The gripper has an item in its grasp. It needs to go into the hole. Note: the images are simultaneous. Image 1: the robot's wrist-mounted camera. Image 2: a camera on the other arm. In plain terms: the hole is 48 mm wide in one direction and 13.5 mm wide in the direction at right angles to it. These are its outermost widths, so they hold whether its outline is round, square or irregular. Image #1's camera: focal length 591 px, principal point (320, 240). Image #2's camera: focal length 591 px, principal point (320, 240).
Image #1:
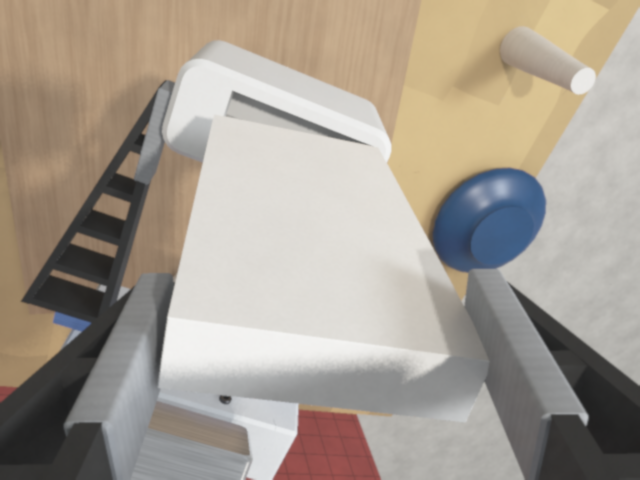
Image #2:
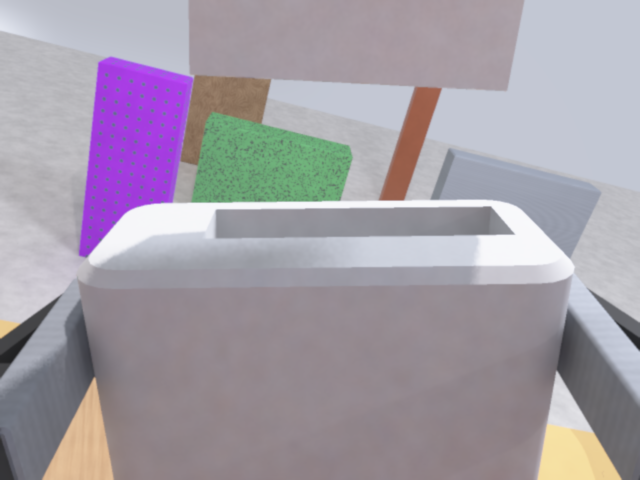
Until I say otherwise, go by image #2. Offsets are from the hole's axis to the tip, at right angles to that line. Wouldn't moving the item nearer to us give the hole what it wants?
Yes
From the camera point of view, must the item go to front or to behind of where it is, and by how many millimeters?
To front, 2 mm
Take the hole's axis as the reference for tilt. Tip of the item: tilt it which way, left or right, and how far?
5° to the right
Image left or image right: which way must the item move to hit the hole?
Image right
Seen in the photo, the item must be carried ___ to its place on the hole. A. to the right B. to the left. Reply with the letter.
A
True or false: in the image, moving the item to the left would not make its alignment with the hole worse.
False
